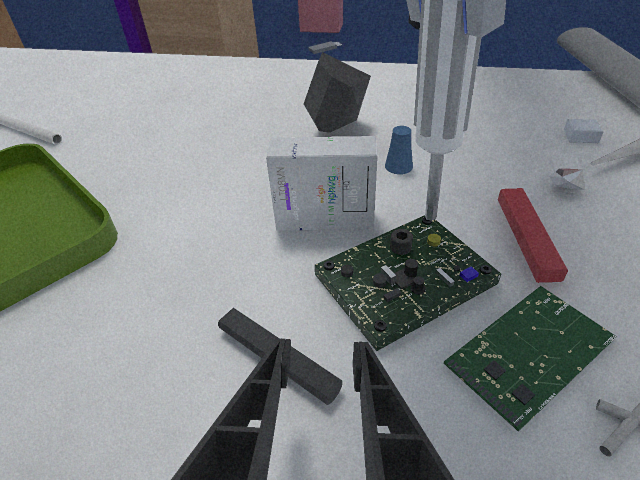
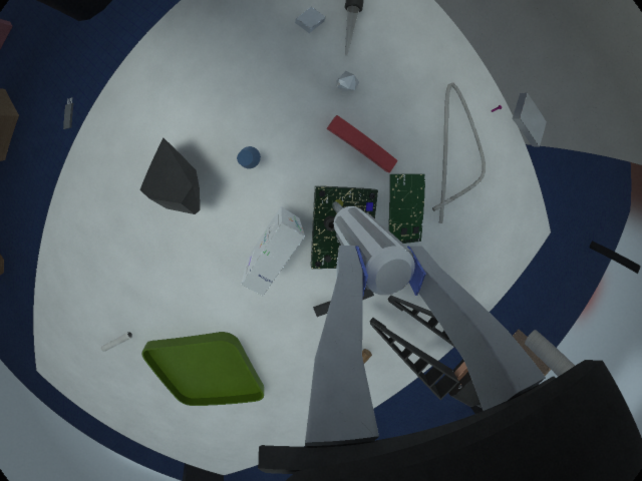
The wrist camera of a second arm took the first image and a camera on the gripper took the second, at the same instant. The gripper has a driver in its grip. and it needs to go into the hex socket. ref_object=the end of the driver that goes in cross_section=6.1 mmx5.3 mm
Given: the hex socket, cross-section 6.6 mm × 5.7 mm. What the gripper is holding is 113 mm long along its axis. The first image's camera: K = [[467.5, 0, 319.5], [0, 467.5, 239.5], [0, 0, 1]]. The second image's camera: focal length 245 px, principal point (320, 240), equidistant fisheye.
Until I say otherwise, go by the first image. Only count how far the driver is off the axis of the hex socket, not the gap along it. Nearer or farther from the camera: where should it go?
nearer

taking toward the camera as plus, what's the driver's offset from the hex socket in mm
-11.8 mm

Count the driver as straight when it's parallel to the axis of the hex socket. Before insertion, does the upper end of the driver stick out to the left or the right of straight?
left

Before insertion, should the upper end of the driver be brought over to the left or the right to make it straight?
right

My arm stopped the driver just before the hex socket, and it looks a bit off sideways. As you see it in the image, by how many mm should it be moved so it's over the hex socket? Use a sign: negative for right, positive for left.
+13.2 mm

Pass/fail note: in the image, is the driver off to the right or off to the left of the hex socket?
Off to the right

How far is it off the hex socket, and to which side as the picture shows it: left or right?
13.2 mm to the right
